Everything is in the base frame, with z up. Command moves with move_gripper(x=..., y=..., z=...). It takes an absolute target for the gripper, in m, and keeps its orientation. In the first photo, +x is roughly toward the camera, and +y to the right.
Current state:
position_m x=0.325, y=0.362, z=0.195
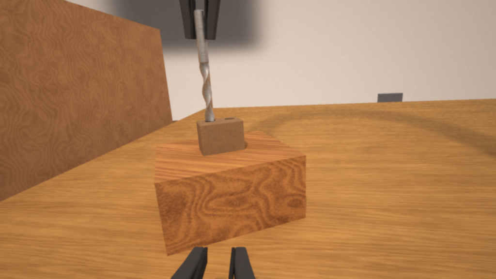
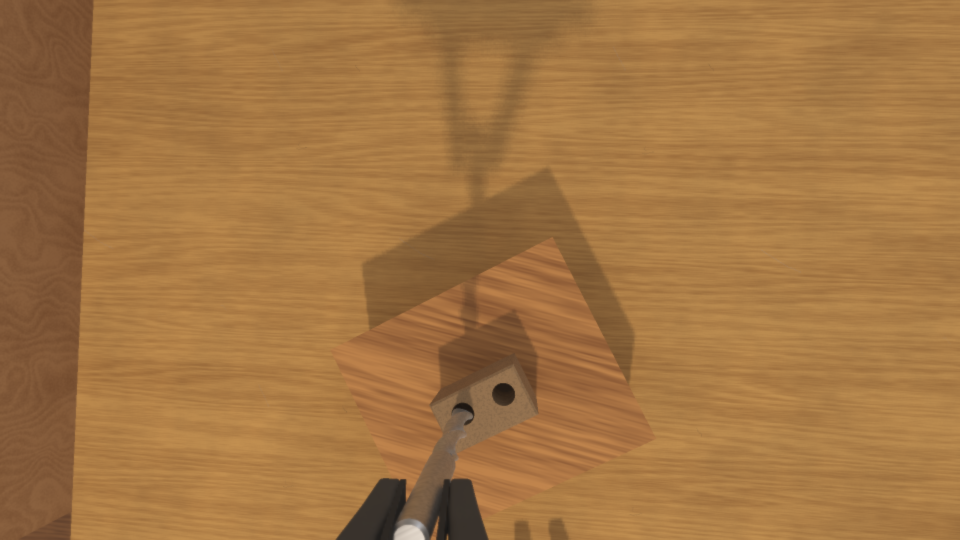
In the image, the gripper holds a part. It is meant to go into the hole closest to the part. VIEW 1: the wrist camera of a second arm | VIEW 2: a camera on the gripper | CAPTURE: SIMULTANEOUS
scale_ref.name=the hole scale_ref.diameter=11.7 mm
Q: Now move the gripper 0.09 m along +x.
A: move_gripper(x=0.415, y=0.362, z=0.195)
